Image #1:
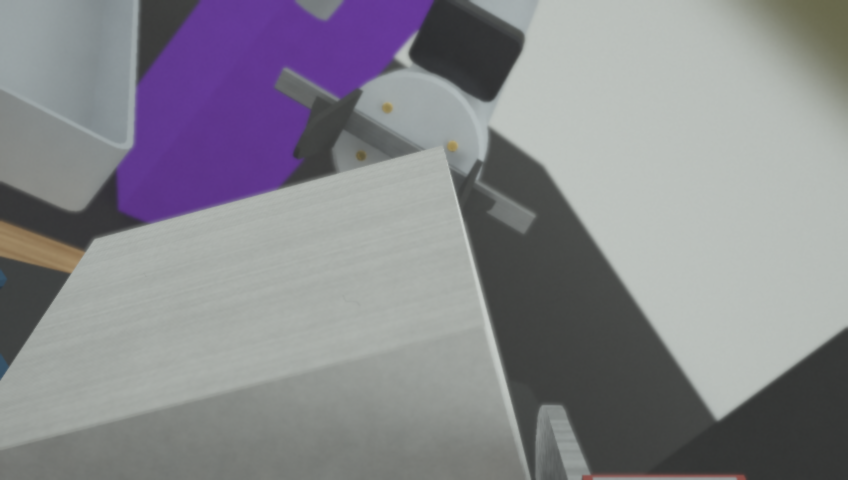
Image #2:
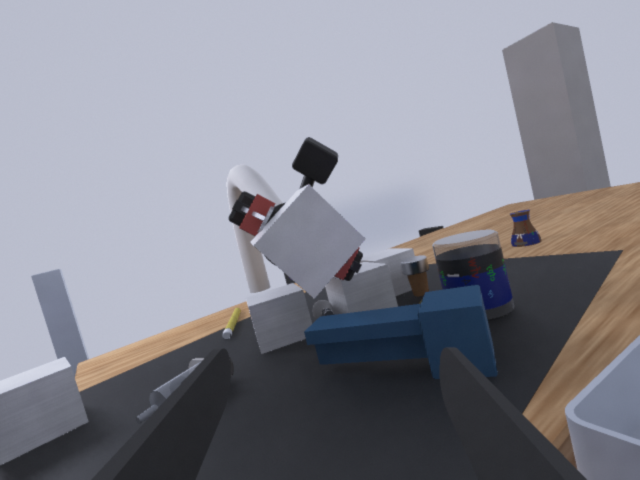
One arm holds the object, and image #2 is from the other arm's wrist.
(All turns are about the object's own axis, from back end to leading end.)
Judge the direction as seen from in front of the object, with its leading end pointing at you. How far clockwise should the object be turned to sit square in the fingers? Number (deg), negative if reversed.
-14.7

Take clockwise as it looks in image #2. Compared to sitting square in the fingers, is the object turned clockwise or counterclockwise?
Clockwise

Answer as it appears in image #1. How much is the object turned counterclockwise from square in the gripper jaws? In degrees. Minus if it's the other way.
14.7

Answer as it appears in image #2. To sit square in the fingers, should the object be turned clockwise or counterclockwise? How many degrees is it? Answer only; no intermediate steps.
Counterclockwise, 14.7 deg
